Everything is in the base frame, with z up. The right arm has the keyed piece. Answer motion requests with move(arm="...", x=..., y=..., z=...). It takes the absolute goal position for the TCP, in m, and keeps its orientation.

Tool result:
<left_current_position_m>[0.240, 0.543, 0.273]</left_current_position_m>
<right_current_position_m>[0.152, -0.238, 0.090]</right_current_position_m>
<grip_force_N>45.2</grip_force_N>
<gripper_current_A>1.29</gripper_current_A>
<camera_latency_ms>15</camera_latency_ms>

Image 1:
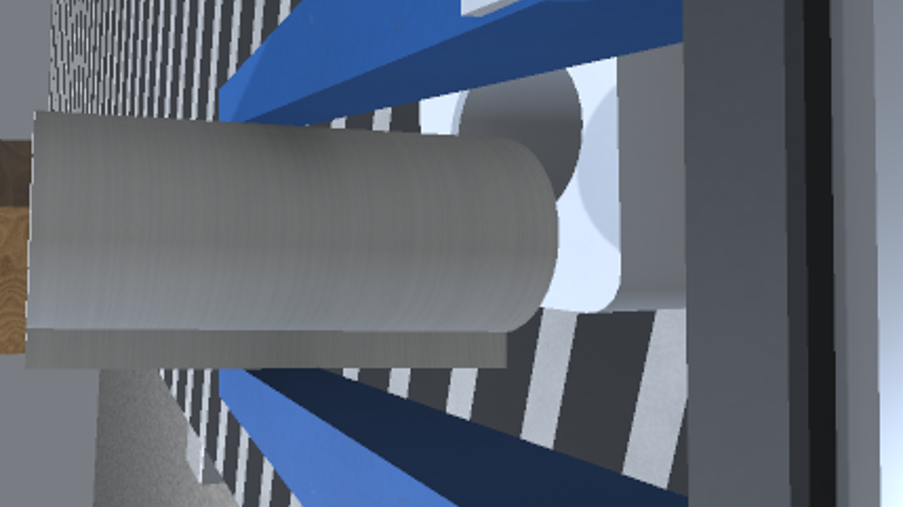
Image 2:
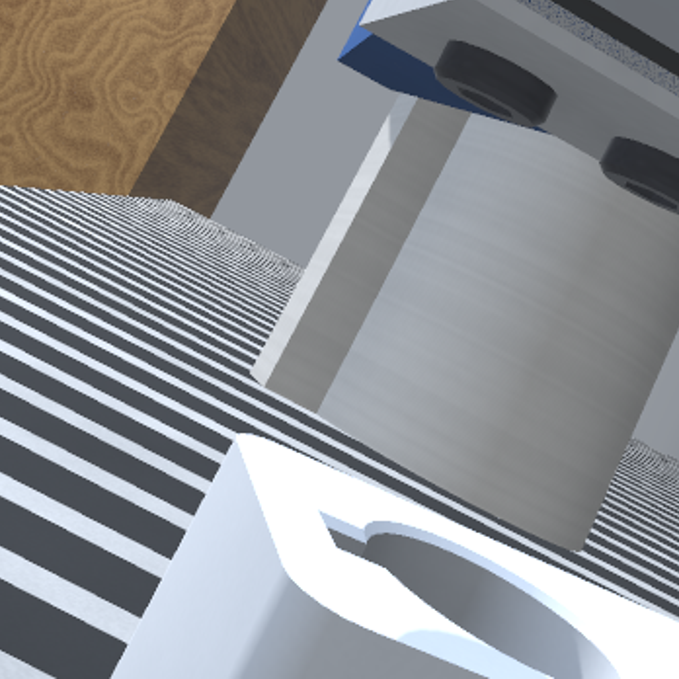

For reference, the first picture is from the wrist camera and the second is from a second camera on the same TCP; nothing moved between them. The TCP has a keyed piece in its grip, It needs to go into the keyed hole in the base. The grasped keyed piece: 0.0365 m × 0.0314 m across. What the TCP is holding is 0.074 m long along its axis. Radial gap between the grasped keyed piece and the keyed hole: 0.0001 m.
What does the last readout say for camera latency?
15 ms
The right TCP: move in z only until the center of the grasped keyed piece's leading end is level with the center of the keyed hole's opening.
move(arm="right", x=0.152, y=-0.238, z=0.078)
